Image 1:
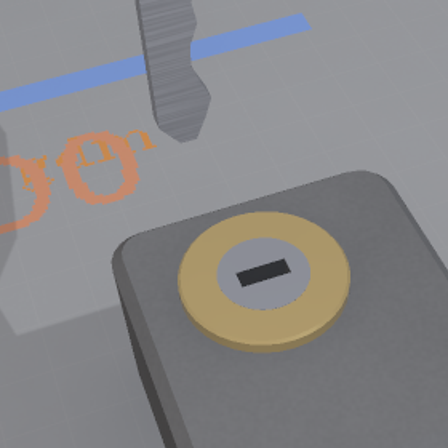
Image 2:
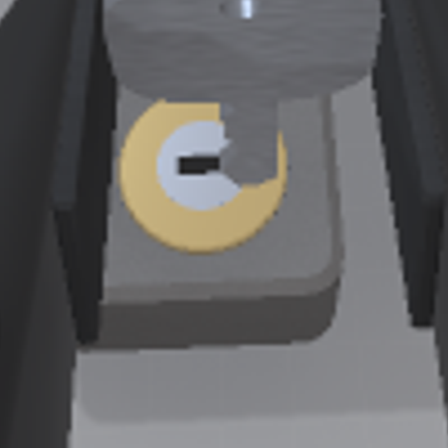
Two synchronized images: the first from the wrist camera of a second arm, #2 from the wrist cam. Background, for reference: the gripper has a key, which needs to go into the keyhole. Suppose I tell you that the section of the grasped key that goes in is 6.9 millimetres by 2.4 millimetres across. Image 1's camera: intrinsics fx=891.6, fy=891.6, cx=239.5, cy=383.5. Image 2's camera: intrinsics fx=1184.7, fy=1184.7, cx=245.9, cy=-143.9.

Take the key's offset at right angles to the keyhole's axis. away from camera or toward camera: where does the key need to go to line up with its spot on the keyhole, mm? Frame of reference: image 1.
toward camera, 7 mm
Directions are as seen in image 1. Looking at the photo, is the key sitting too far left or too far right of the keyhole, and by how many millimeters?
Too far left, 9 mm
